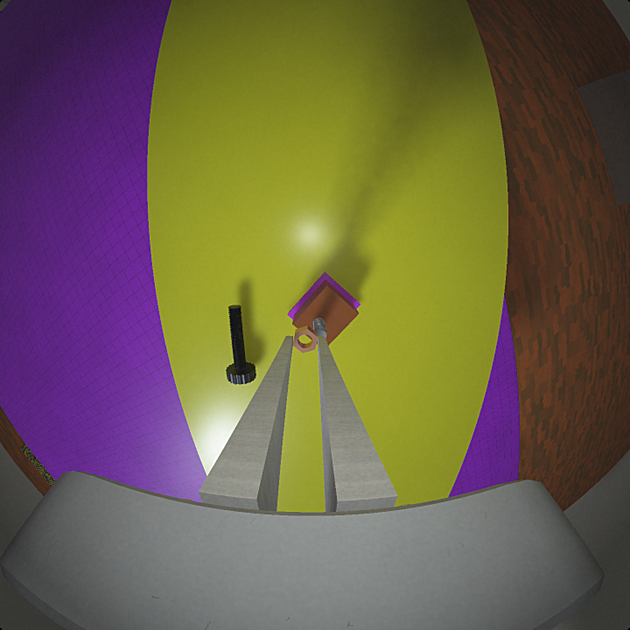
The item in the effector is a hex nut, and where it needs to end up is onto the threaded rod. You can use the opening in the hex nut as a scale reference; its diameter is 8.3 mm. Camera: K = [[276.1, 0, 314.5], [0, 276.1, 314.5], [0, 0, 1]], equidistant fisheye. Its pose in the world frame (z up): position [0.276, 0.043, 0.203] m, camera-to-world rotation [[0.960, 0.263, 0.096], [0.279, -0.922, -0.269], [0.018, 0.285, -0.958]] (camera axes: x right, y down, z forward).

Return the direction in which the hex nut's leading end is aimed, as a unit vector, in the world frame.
[0.00, 0.00, -1.00]
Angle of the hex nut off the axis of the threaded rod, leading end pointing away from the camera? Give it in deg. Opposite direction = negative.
0
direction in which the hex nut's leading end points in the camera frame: [-0.02, -0.29, 0.96]
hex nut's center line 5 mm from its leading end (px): (305, 340)
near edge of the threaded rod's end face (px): (320, 329)
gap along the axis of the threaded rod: 2.1 mm
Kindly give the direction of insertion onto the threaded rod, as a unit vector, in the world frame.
[0.00, 0.00, -1.00]
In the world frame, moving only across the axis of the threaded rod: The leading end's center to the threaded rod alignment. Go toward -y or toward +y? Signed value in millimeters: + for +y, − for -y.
2.2
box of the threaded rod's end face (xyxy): [313, 329, 326, 342]
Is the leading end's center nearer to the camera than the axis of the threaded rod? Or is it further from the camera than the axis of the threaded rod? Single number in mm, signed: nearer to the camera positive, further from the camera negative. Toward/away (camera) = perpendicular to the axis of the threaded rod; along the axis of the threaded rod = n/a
0.5
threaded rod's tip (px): (320, 336)
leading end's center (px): (305, 337)
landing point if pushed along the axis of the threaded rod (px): (305, 335)
